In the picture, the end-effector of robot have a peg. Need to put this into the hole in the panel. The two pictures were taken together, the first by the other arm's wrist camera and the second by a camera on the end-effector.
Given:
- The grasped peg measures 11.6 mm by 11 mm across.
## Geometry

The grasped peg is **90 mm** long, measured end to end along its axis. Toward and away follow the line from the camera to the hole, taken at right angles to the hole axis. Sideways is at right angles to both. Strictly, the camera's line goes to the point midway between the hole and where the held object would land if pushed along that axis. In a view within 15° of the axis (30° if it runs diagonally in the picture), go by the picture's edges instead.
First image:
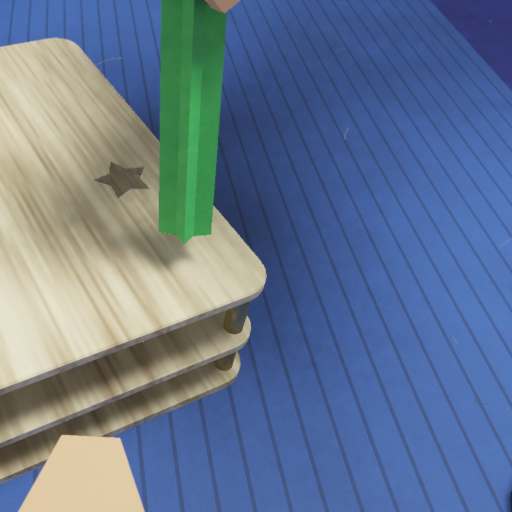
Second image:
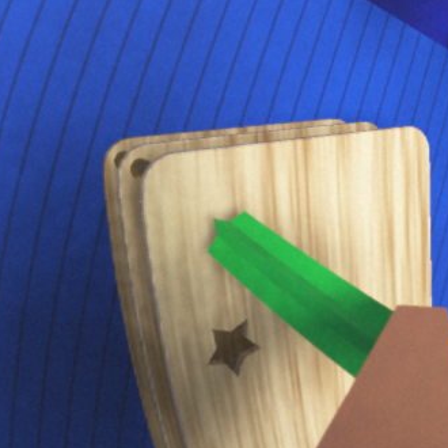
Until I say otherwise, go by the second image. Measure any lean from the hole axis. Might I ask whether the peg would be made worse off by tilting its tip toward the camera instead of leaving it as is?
Yes

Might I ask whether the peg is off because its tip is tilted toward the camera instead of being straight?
Yes

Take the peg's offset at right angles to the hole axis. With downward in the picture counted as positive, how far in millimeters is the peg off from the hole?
-20.5 mm

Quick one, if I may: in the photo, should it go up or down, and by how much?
Down, 20.5 mm

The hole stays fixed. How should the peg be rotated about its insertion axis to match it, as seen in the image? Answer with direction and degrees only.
clockwise 4 degrees

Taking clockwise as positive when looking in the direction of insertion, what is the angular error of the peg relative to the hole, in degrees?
-4°

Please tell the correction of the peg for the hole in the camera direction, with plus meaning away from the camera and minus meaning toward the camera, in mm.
+21.0 mm

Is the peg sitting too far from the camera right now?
No

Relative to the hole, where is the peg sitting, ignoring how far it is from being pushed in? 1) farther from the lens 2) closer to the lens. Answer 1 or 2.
2

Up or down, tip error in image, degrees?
Up 6°

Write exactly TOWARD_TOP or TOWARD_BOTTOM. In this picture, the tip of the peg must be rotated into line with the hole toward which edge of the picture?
TOWARD_BOTTOM

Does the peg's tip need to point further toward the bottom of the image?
Yes
